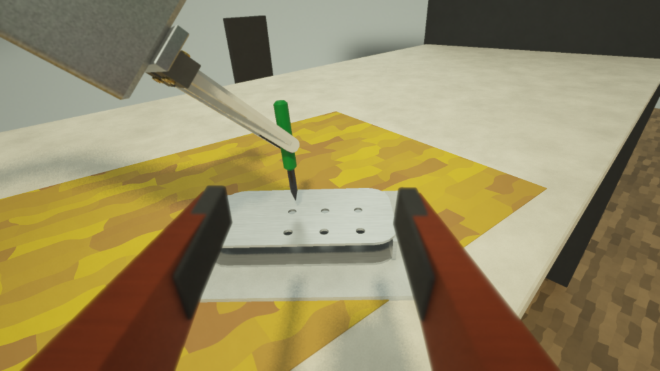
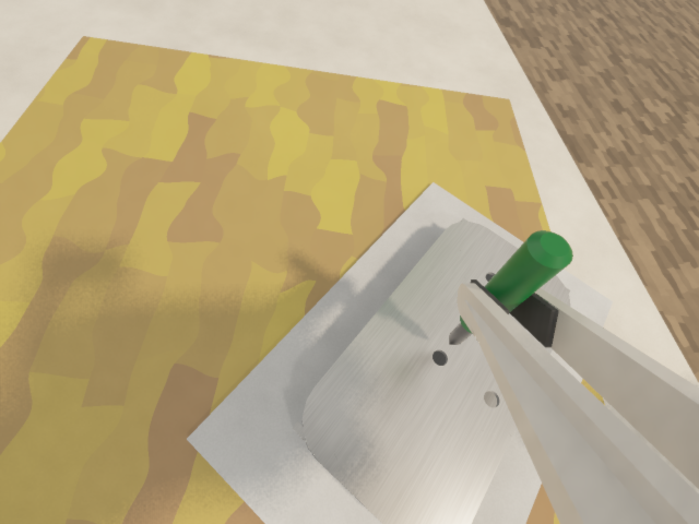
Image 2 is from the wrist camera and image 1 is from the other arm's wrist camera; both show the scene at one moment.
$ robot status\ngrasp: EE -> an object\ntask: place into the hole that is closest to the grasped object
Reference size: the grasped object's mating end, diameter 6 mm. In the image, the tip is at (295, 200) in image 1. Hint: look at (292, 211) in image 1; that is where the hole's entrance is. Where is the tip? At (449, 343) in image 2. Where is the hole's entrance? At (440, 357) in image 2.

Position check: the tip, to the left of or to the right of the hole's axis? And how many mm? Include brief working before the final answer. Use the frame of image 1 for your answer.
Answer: Tip at (295, 200), hole at (292, 211)
Gap along the axis ≈ 10.3 mm
Pushed straight in, it lands at (296, 210)
Its miss has a component of 4.5 px right
Scale that way ≈ 1.19 px/mm
Offset = 4.5 / 1.19 = 3.8 mm
So: right, 3.8 mm
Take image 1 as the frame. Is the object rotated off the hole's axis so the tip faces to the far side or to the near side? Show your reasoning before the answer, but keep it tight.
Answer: Tip at (295, 200)
50 mm back along its center line: (286, 142)
If it were straight, that would be at (289, 144)
The difference has a component of 2.2 px to the far side
At about 0.5 px/mm, that's 2.2 / 0.5 = 4.4 mm
Its rear end leans asin(4.4 / 50) = 5° that way, so its tip points to the near side
So: near side
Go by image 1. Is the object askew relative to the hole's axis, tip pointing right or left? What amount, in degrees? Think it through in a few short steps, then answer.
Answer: Tip at (295, 200)
50 mm back along its center line: (286, 142)
If it were straight, that would be at (289, 144)
The difference has a component of 2.5 px left
At about 1.33 px/mm, that's 2.5 / 1.33 = 1.9 mm
Its rear end leans asin(1.9 / 50) = 2° that way, so its tip points right
So: right, 2°
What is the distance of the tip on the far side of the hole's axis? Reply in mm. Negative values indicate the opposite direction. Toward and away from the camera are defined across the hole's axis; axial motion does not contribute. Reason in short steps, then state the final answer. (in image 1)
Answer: Image 1: tip at (295, 200), hole at (292, 211)
Image 2: tip at (449, 343), hole at (440, 357)
Let g be the gap along the axis, d the offset away from image 1's camera, and s the offset to the right in image 1
s ≈ 3.8 mm
In image 1 it looks 9.0 mm out along the axis: 0.83 g + 0.56 d = 9.0
In image 2 it looks -2.7 mm across the axis (down is positive): -0.86 d - 0.51 s = -2.7
Solving: g = 10.2 mm, d = 0.9 mm
So: 0.9
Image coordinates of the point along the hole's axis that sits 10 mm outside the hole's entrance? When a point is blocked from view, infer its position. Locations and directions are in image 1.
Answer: (291, 201)
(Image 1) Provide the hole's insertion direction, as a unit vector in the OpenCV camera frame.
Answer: [0.04, 0.86, 0.50]
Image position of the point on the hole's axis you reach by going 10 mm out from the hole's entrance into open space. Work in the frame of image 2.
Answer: (448, 352)
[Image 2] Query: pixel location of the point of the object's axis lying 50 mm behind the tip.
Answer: (497, 298)
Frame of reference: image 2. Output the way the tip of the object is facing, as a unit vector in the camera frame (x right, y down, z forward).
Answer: [-0.03, 0.49, 0.87]
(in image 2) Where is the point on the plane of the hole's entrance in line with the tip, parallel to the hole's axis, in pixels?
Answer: (441, 349)
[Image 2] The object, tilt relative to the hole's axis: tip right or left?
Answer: right
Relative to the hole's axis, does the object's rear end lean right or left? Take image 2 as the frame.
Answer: left
